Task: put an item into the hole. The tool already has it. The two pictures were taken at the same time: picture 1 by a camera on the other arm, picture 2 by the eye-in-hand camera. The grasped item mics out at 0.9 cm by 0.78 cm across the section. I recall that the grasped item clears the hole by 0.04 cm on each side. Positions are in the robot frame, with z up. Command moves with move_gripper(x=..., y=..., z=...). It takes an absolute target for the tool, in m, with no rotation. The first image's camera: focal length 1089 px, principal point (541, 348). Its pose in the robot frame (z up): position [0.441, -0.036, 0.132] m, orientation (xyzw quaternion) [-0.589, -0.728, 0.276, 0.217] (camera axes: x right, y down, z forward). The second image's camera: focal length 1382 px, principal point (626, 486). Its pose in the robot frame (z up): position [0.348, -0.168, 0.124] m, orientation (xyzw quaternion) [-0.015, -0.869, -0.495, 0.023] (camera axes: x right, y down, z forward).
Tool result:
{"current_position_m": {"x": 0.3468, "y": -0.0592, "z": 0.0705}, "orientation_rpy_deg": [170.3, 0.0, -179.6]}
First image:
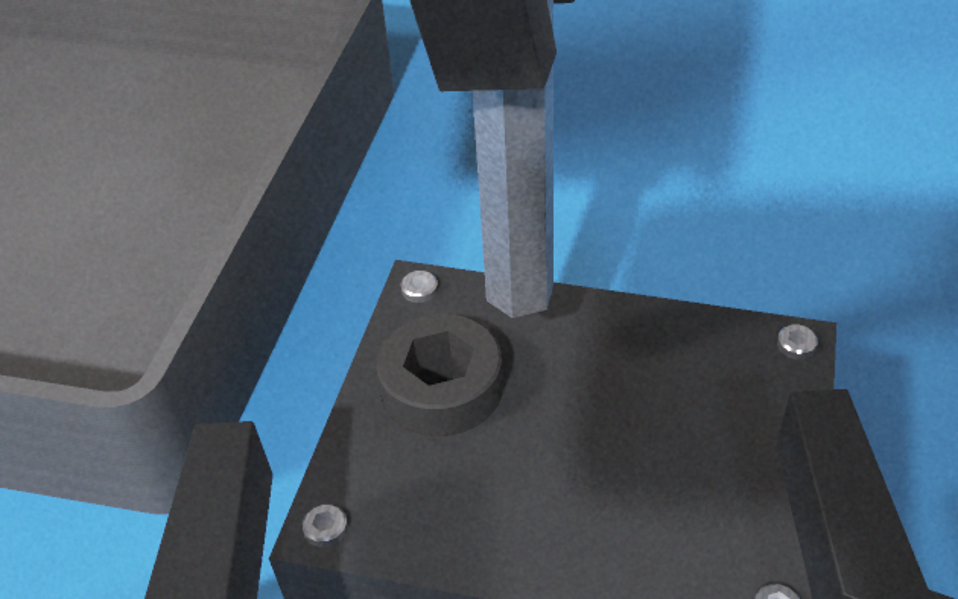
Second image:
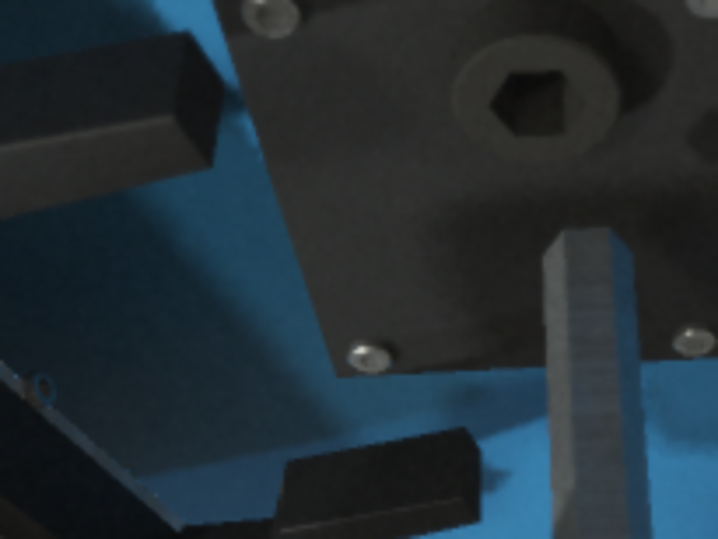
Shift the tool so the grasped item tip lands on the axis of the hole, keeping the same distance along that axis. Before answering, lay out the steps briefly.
Now at {"x": 0.3468, "y": -0.0592, "z": 0.0705}
Move by {"x": 0.0042, "y": -0.0105, "z": 0.0000}
x: 0.3468 + 0.0042 = 0.3510
y: -0.0592 - 0.0105 = -0.0697
z: 0.0705 + 0.0000 = 0.0705
Final answer: move_gripper(x=0.3510, y=-0.0697, z=0.0705)
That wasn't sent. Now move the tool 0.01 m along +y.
move_gripper(x=0.3468, y=-0.0492, z=0.0705)
